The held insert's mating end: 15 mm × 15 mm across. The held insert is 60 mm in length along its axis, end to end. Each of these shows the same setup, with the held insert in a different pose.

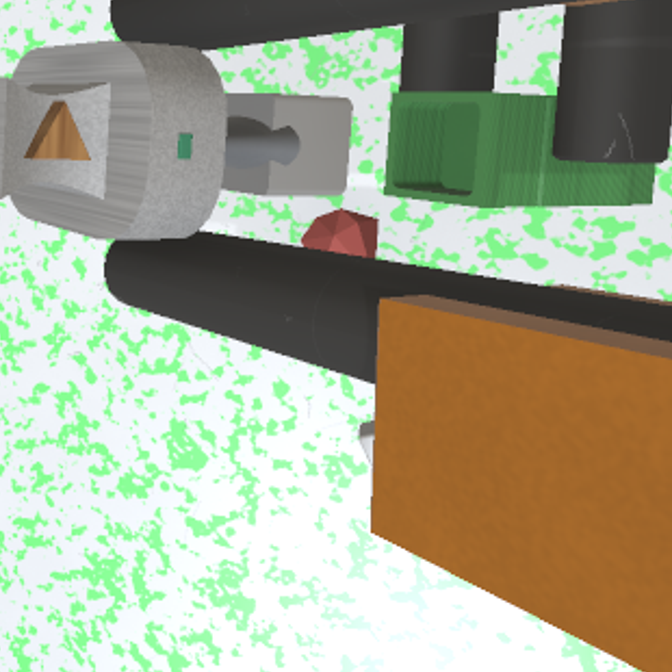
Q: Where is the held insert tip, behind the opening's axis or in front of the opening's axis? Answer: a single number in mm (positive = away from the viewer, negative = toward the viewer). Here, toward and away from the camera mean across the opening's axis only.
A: 0
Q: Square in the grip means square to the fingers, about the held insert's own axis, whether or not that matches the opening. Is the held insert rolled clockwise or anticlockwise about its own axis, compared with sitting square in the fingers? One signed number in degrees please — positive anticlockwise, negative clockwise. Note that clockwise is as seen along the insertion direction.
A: -3
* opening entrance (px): (433, 146)

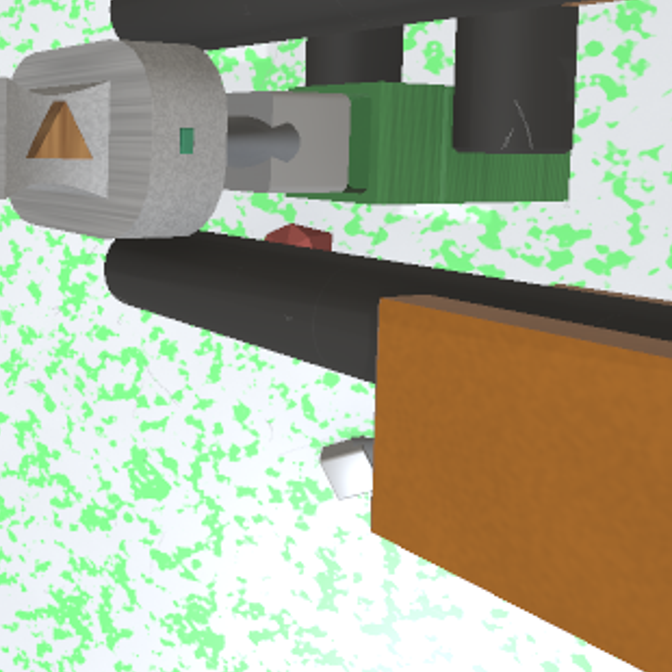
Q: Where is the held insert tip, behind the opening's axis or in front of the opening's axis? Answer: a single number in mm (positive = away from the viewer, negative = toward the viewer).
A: 0
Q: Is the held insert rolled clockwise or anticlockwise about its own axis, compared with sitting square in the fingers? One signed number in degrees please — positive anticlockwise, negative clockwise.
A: 0
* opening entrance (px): (329, 142)

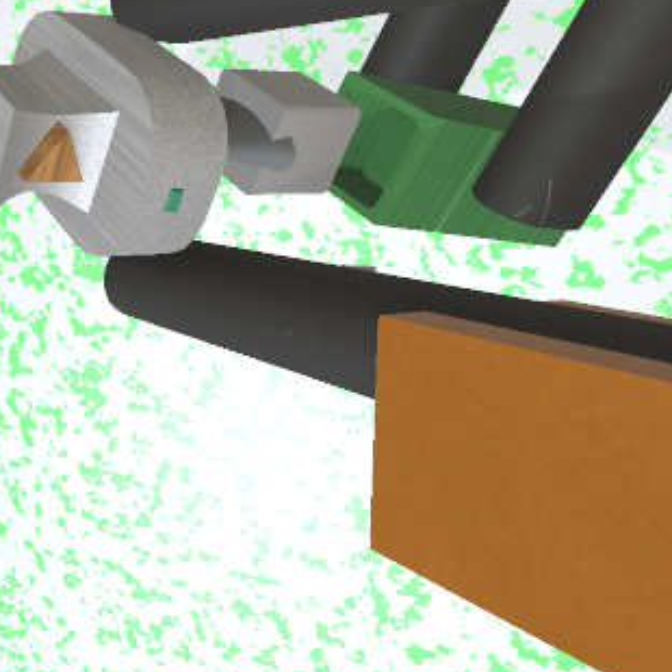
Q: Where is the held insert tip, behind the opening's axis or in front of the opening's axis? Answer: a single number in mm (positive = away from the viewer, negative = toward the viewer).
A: 2
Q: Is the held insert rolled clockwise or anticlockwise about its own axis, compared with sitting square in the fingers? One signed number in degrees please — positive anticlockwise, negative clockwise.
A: -27
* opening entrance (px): (360, 145)

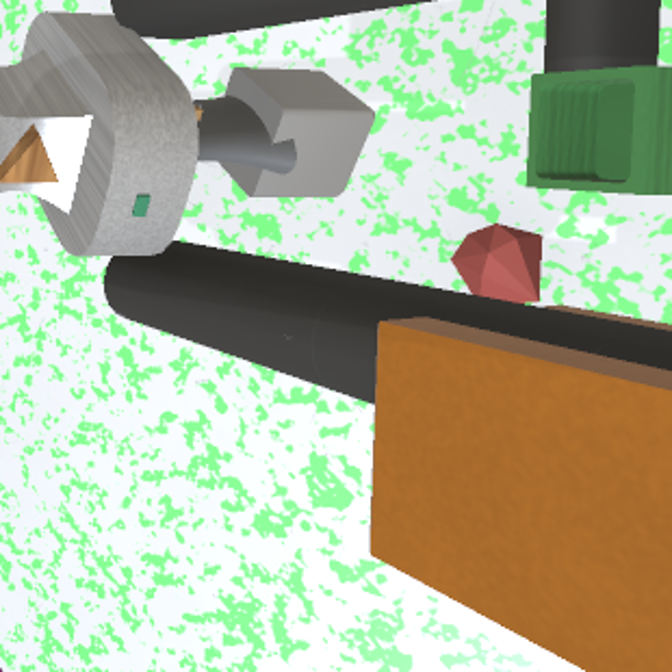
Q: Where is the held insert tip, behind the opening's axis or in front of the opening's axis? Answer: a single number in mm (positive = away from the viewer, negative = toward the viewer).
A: 8
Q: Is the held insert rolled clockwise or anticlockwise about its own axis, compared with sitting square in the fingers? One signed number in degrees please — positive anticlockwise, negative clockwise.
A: -29
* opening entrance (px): (582, 130)

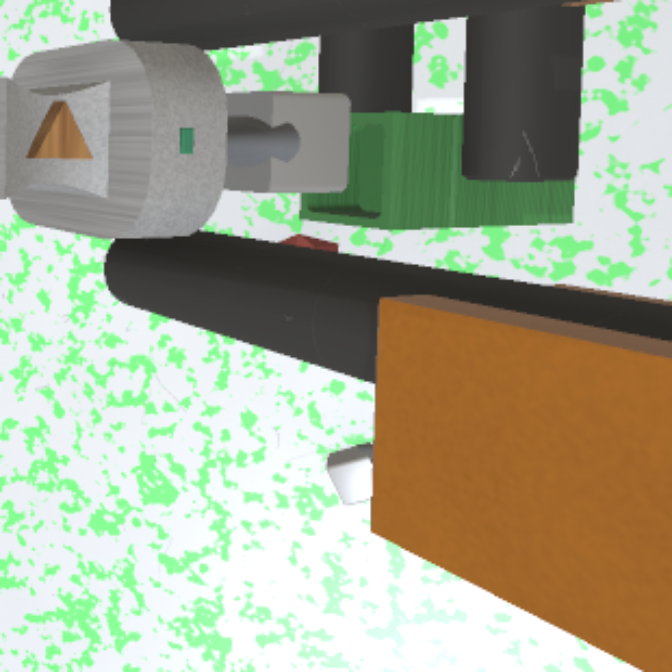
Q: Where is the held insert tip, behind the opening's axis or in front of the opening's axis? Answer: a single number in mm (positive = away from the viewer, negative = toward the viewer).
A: -3
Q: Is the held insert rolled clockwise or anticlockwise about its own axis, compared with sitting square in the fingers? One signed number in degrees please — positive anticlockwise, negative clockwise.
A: 0
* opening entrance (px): (343, 169)
